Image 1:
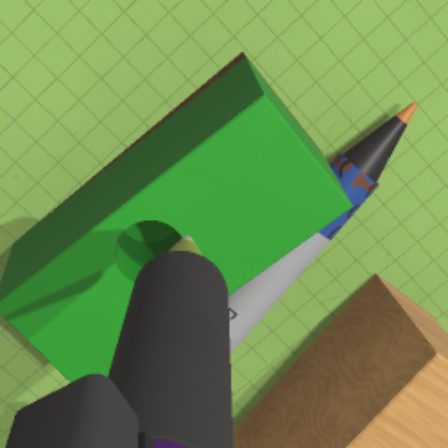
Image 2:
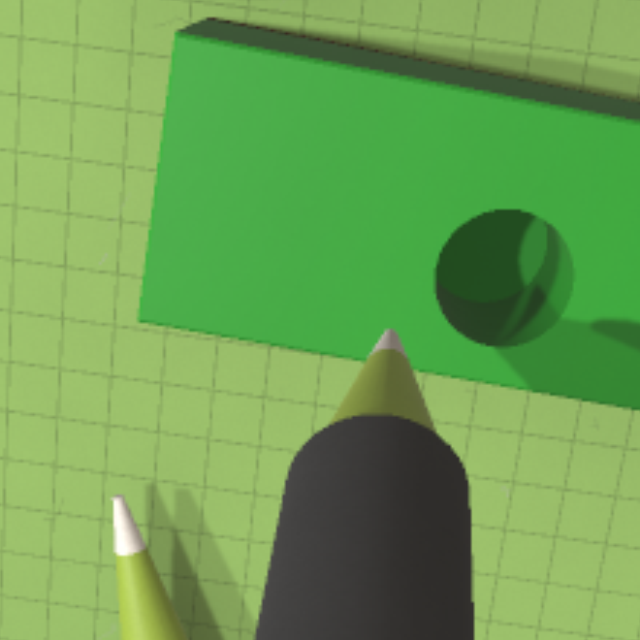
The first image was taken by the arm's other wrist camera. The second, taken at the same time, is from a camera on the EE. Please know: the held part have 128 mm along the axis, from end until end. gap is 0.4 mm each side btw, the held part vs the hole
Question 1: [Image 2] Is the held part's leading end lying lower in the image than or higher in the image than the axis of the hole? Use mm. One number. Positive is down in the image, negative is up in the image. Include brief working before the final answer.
Leading end at [390, 336], hole at [504, 279]
Gap along the axis ≈ 22.5 mm
Pushed straight in, it lands at [386, 296]
Its miss has a component of 17.2 px down in the image
Scale that way ≈ 6.98 px/mm
Offset = 17.2 / 6.98 = 2.5 mm
Answer: 2.5
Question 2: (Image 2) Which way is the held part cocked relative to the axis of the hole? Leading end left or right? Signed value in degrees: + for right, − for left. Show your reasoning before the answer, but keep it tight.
Leading end at [390, 336]
50 mm back along its center line: [373, 541]
If it were straight, that would be at [405, 467]
The difference has a component of 30.8 px left
At about 10.44 px/mm, that's 30.8 / 10.44 = 3.0 mm
Its rear end leans asin(3.0 / 50) = 3° that way, so its leading end points right
Answer: 3
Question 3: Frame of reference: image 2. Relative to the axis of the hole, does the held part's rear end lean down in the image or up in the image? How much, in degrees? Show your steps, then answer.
Leading end at [390, 336]
50 mm back along its center line: [373, 541]
If it were straight, that would be at [405, 467]
The difference has a component of 76.6 px down in the image
At about 9.74 px/mm, that's 76.6 / 9.74 = 7.9 mm
Its rear end leans asin(7.9 / 50) = 9° that way, so its leading end points up in the image
Answer: down, 9°
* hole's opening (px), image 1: [150, 253]
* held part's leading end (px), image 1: [187, 239]
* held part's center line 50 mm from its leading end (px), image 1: [178, 311]
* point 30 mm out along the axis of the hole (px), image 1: [151, 306]
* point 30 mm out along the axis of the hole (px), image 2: [529, 331]
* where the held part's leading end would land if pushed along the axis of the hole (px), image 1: [183, 204]
